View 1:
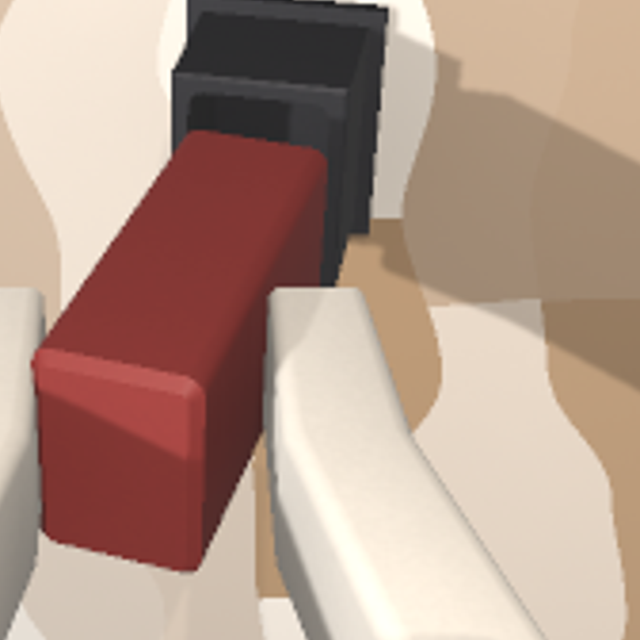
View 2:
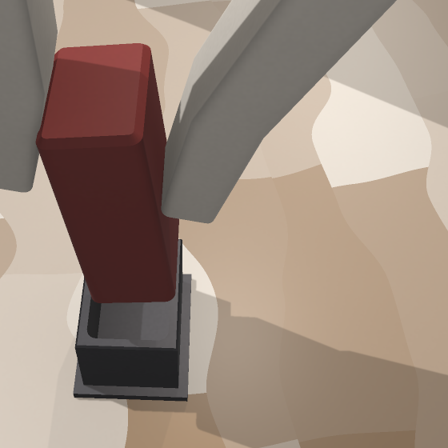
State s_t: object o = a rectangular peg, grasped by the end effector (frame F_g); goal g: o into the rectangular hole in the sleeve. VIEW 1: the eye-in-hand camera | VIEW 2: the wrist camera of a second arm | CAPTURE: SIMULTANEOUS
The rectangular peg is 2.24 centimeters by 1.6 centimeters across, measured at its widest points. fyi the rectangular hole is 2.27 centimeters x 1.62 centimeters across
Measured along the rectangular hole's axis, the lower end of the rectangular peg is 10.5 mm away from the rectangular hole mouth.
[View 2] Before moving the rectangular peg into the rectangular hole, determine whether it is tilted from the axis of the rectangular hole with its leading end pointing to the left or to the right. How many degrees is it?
6 degrees right

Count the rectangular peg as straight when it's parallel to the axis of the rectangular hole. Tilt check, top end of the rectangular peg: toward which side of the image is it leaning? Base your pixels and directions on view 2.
Left

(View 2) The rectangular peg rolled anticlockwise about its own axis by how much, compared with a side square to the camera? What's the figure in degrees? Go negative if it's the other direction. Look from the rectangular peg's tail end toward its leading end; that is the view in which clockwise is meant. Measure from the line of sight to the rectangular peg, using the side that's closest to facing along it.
-16

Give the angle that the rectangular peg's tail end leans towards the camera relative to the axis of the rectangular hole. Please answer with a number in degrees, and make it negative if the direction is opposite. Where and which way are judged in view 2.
-1

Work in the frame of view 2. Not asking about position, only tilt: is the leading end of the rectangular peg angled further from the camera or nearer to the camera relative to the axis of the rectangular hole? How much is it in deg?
1 degree nearer

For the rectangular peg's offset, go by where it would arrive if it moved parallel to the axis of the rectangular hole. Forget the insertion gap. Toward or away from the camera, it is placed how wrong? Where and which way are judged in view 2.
Too far away from the camera

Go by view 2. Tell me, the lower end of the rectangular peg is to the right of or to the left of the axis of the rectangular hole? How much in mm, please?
2 mm right
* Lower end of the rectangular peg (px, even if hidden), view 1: [254, 226]
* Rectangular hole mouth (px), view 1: [255, 187]
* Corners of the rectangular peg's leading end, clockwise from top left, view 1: [196, 133], [320, 154], [309, 313], [193, 291]
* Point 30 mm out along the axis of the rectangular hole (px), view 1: [201, 332]
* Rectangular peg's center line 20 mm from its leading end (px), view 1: [199, 322]
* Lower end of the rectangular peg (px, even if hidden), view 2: [137, 256]
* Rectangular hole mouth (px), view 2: [131, 289]
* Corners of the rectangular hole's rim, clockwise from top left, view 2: [97, 243], [172, 245], [168, 340], [85, 338]
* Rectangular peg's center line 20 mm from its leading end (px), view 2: [121, 191]
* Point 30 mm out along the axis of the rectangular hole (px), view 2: [121, 199]
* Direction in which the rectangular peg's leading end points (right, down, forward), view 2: [0.12, 0.64, 0.76]
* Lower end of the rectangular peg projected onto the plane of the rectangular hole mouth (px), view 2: [140, 284]
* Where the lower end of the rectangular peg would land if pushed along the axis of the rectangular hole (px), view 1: [270, 179]
